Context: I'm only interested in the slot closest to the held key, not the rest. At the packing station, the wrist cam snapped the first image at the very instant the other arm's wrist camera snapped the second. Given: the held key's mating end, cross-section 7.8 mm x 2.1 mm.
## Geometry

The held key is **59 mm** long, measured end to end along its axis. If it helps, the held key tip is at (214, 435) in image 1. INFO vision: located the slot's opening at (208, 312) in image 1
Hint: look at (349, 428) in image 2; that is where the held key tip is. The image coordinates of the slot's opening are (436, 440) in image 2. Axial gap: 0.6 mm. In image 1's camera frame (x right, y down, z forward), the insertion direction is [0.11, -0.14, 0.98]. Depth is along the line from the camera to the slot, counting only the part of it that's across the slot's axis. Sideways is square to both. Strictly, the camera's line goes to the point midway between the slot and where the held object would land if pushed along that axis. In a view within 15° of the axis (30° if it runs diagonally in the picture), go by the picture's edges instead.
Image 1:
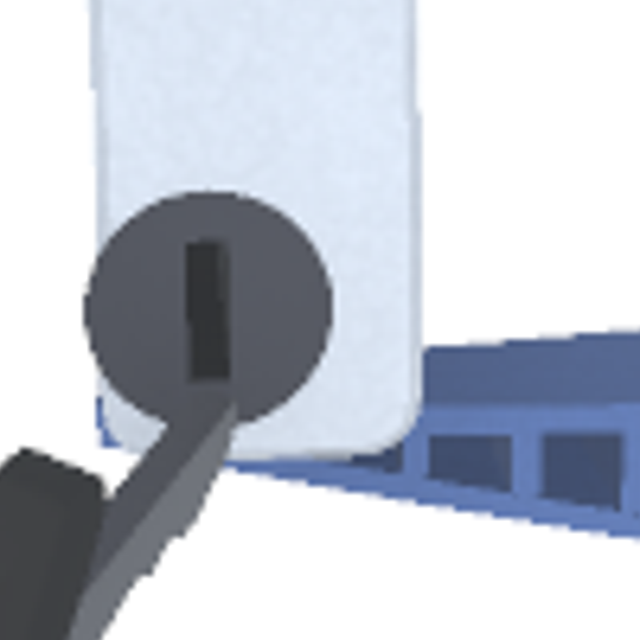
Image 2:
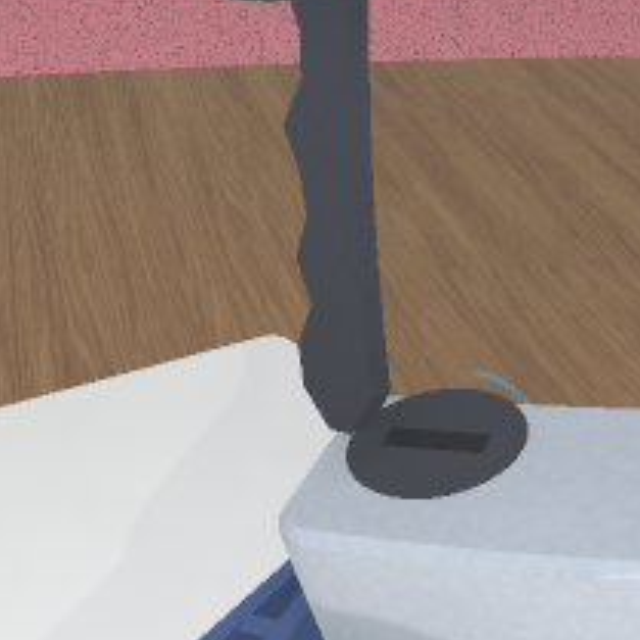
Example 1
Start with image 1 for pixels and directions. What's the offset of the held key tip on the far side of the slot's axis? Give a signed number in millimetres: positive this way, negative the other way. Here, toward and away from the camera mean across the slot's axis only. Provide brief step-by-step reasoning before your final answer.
Image 1: tip at (214, 435), slot at (208, 312)
Image 2: tip at (349, 428), slot at (436, 440)
Let g be the gap along the axis, d the offset away from image 1's camera, and s the offset to the right in image 1
s ≈ -0.2 mm
In image 1 it looks 6.9 mm out along the axis: 0.29 g + 0.96 d = 6.9
In image 2 it looks 2.2 mm out along the axis: 0.84 g + 0.23 d - 0.49 s = 2.2
Solving: g = 0.6 mm, d = 7.0 mm
Final answer: +7.0
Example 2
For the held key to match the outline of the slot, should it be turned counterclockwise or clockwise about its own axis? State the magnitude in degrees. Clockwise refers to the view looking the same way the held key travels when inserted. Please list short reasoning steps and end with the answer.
Across its tip, its midline runs from (197, 428) to (231, 441)
Matched to the slot, that would run from (196, 433) to (232, 436)
So it's rolled about 18° clockwise
Final answer: counterclockwise, 18 deg
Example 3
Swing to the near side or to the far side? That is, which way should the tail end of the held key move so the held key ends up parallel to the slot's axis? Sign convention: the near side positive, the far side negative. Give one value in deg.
0
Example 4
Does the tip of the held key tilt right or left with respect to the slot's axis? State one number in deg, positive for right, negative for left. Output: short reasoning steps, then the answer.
Tip at (214, 435)
20 mm back along its center line: (100, 581)
If it were straight, that would be at (224, 578)
The difference has a component of 124.6 px left
At about 21.27 px/mm, that's 124.6 / 21.27 = 5.9 mm
Its tail end leans asin(5.9 / 20) = 17° that way, so its tip points right
Final answer: +17
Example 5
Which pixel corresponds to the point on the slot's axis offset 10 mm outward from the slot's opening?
(213, 368)
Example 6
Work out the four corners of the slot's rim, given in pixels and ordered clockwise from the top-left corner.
(185, 241), (228, 240), (231, 381), (188, 382)
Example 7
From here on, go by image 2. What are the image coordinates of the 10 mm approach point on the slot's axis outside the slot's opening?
(407, 318)
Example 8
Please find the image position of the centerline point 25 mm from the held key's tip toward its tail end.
(322, 82)
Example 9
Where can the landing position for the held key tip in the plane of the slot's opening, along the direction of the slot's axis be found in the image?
(351, 434)
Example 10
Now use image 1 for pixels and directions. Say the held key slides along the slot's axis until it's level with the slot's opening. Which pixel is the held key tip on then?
(214, 431)
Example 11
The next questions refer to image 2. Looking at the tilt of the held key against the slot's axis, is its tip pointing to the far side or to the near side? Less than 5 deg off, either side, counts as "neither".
near side
